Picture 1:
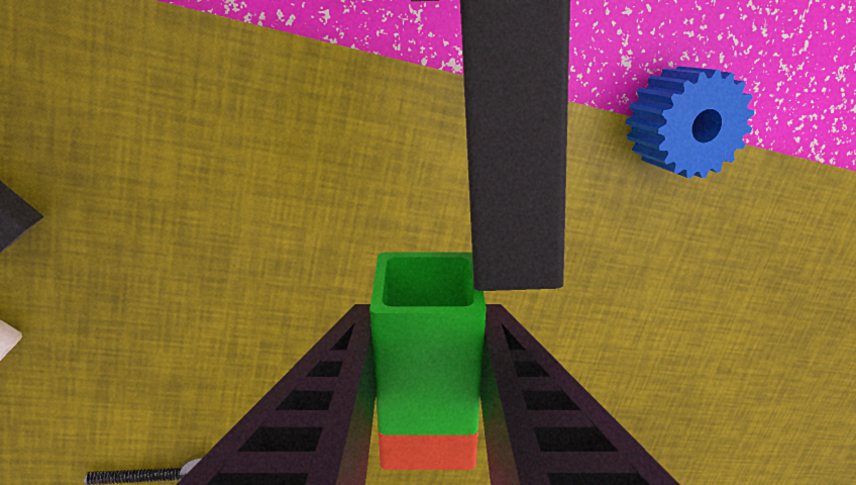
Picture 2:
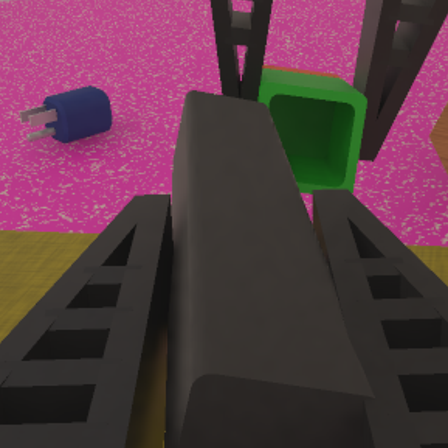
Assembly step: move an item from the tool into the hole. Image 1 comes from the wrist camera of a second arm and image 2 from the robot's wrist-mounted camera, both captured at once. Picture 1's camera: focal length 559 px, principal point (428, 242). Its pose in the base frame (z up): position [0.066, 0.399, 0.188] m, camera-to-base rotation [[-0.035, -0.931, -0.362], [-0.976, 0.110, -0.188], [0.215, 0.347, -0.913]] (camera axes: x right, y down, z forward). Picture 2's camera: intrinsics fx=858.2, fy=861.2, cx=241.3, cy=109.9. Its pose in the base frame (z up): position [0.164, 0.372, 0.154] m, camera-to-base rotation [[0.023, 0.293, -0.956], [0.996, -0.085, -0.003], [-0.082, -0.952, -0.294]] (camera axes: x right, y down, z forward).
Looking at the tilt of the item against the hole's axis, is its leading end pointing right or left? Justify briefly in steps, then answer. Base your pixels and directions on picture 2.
Leading end at (220, 136)
50 mm back along its center line: (240, 265)
If it were straight, that would be at (213, 212)
The difference has a component of 26.6 px right
At about 8.98 px/mm, that's 26.6 / 8.98 = 3.0 mm
Its back end leans asin(3.0 / 50) = 3° that way, so its leading end points left
Final answer: left
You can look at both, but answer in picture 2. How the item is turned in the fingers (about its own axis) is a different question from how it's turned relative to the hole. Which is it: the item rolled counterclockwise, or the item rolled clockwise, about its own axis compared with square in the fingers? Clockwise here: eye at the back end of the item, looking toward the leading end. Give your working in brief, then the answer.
Across its leading end, its midline runs from (178, 129) to (261, 144)
Square in the fingers, that would run from (178, 138) to (262, 134)
So it's rolled about 13° clockwise
Final answer: clockwise
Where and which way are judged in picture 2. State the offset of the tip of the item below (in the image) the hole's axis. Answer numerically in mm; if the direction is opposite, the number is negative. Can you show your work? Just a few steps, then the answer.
Leading end at (220, 136), hole at (307, 140)
Gap along the axis ≈ 1.4 mm
Pushed straight in, it lands at (220, 135)
Its miss has a component of 5.7 px up in the image
Scale that way ≈ 5.82 px/mm
Offset = 5.7 / 5.82 = 1.0 mm
Final answer: -1.0
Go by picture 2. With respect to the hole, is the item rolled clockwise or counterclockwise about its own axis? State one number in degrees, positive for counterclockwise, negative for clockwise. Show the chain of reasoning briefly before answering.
Across its leading end, its midline runs from (178, 129) to (261, 144)
Matched to the hole, that would run from (178, 131) to (261, 141)
So it's rolled about 4° clockwise
Final answer: -4
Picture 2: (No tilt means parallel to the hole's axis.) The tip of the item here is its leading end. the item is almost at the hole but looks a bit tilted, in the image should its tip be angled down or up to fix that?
its tip should be angled down.
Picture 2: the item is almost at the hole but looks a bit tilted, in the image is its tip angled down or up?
its tip is angled up.
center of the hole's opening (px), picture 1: (427, 280)
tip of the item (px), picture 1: (515, 269)
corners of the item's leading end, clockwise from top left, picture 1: (473, 253), (552, 250), (565, 288), (473, 291)
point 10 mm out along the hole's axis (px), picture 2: (312, 151)
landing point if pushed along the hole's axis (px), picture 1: (515, 276)
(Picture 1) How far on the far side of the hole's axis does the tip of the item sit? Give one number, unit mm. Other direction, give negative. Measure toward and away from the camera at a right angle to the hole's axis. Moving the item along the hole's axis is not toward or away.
2.4
